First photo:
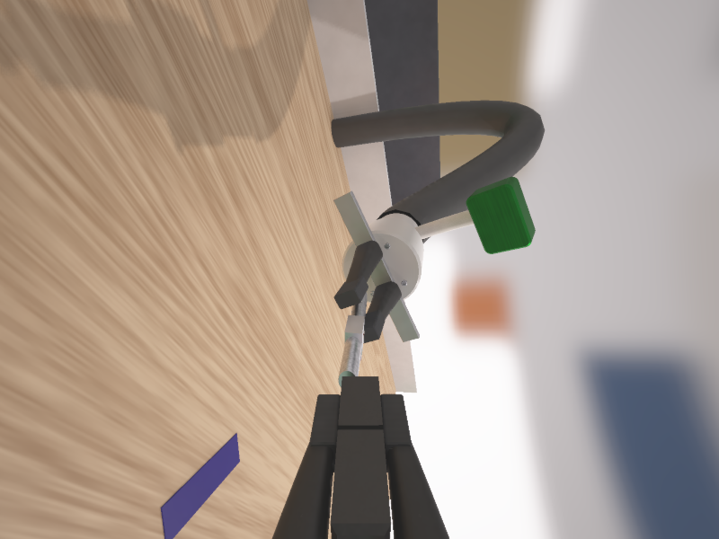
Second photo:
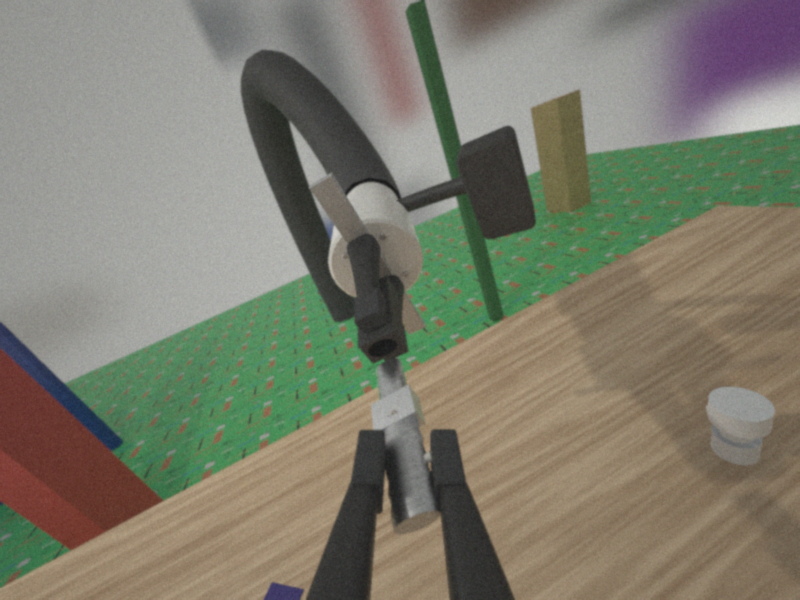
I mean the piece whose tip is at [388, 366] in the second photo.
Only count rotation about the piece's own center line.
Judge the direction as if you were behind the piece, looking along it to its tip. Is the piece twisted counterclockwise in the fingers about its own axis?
Yes
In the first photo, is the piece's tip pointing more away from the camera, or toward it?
Toward
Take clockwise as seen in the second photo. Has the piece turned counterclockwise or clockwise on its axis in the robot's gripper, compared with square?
Counterclockwise
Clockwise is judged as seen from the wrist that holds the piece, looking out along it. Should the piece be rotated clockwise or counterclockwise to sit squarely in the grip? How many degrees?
29 degrees clockwise
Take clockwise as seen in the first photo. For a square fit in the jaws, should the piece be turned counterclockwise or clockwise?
Counterclockwise
